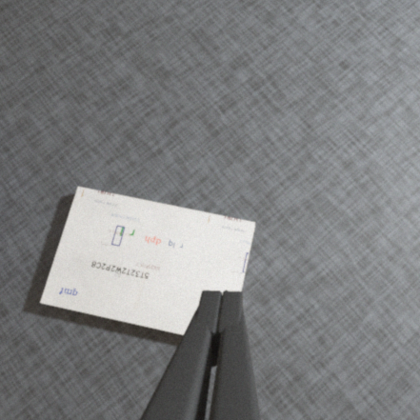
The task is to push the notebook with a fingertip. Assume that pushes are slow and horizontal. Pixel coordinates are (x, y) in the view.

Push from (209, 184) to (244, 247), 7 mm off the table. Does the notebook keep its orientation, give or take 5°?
No.
